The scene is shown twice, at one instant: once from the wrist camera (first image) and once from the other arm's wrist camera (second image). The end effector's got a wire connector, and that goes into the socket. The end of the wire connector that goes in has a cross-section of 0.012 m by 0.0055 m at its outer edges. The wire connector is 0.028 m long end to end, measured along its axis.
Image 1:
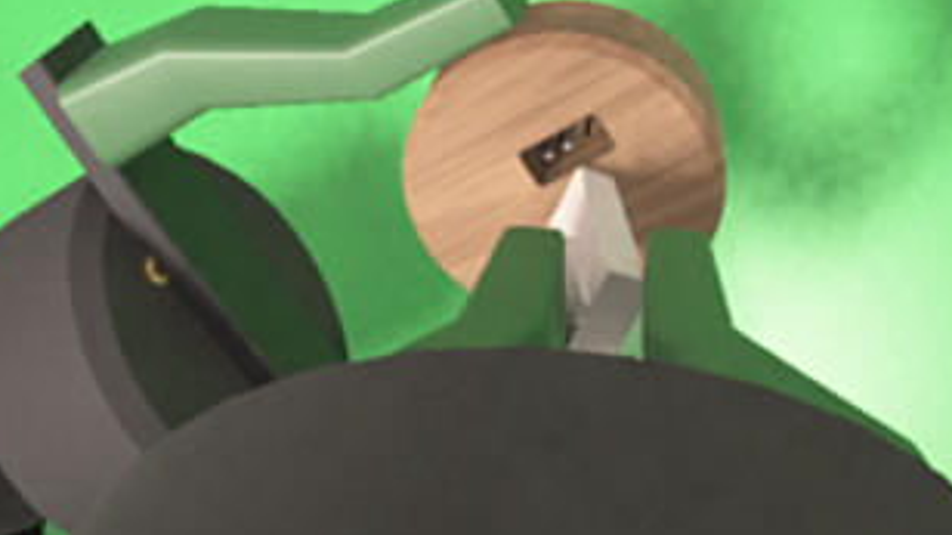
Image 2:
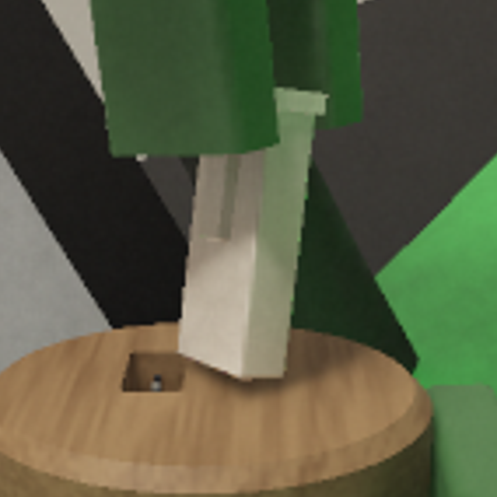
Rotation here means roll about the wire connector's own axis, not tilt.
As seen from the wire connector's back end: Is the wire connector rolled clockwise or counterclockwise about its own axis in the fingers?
Clockwise
